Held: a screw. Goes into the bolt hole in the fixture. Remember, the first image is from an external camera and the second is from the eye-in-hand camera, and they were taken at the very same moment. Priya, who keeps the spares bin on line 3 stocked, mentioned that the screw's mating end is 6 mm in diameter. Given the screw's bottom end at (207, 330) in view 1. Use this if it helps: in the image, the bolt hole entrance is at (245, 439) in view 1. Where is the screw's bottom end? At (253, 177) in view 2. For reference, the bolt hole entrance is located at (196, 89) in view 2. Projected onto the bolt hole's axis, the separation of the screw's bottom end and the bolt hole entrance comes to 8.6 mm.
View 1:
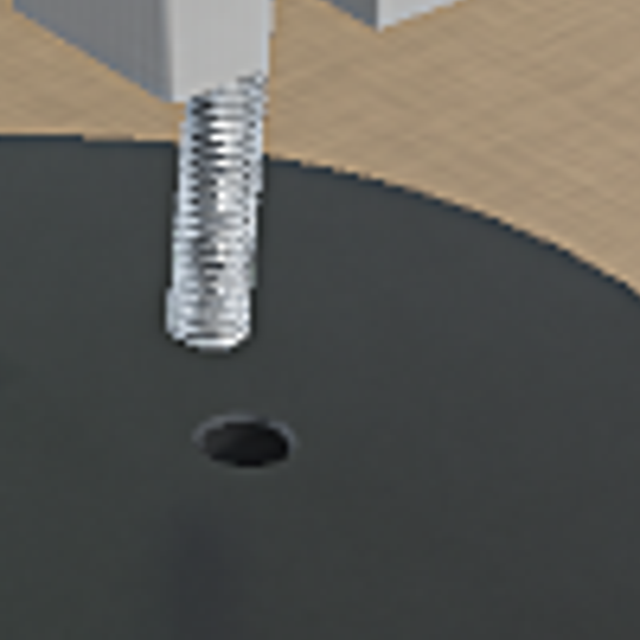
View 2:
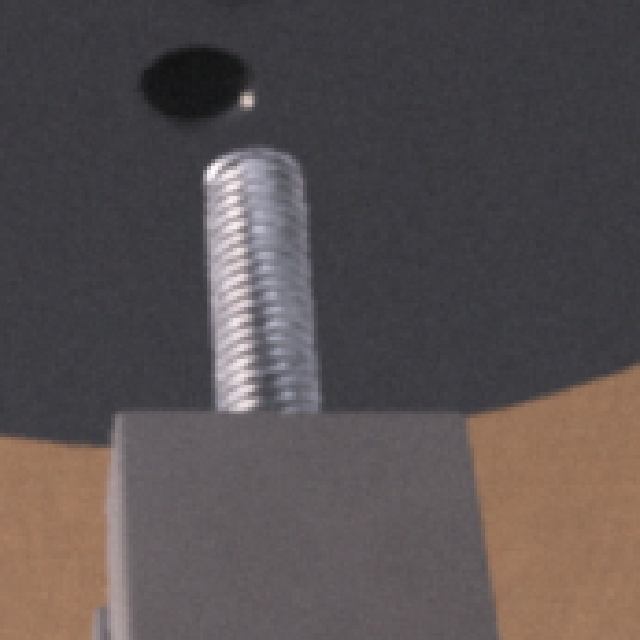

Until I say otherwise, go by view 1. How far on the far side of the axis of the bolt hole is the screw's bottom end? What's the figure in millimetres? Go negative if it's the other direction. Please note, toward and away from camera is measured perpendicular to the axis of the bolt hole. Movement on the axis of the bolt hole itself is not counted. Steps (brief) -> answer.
View 1: tip at (207, 330), bolt hole at (245, 439)
View 2: tip at (253, 177), bolt hole at (196, 89)
Let g be the gap along the axis, d the offset away from view 1's camera, and s the offset to the right in view 1
s ≈ -3.3 mm
In view 1 it looks 7.9 mm out along the axis: 0.85 g + 0.52 d = 7.9
In view 2 it looks 3.2 mm across the axis (right is positive): 0.65 d - 0.76 s = 3.2
Solving: g = 8.6 mm, d = 1.1 mm
So: 1.1
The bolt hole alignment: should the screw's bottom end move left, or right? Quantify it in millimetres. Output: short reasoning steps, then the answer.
Tip at (207, 330), bolt hole at (245, 439)
Gap along the axis ≈ 8.6 mm
Pushed straight in, it lands at (202, 429)
Its miss has a component of 43.5 px left
Scale that way ≈ 13.34 px/mm
Offset = 43.5 / 13.34 = 3.3 mm
So: right, 3.3 mm
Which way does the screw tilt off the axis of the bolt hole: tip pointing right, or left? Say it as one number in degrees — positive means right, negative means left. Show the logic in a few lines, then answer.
Tip at (207, 330)
10 mm back along its center line: (216, 210)
If it were straight, that would be at (214, 211)
The difference has a component of 2.5 px right
At about 13.7 px/mm, that's 2.5 / 13.7 = 0.2 mm
Its back end leans asin(0.2 / 10) = 1° that way, so its tip points left
So: -1
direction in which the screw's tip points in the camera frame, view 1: [-0.06, 0.80, 0.60]
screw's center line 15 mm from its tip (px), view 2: (266, 380)
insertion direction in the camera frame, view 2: [0.00, -0.87, 0.49]
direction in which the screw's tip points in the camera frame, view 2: [0.00, -0.88, 0.47]
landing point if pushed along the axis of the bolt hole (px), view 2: (246, 71)
